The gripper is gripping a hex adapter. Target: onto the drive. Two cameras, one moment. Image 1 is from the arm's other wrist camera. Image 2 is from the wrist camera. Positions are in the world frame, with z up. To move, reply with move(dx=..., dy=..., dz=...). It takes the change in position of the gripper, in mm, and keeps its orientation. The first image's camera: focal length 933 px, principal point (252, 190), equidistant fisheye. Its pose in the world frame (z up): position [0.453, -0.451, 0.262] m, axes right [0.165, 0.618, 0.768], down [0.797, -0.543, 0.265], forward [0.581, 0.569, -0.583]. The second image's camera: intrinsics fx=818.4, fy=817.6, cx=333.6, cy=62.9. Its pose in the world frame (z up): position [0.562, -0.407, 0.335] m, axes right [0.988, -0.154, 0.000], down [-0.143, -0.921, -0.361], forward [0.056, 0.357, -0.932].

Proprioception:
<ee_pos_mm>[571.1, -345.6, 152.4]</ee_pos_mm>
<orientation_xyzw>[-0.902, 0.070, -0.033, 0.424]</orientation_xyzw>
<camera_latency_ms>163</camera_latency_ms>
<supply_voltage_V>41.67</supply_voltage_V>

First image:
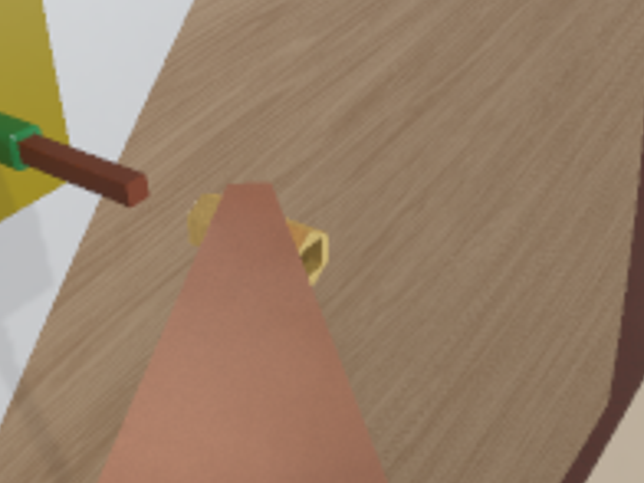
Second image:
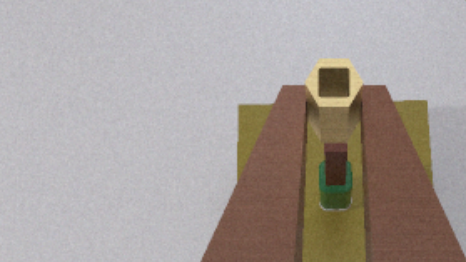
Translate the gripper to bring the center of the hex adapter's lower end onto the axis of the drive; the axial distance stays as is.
move(dx=0.6, dy=1.1, dz=0.0)

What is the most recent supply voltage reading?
41.67 V

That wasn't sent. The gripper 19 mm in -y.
move(dx=0.0, dy=-19.0, dz=0.0)
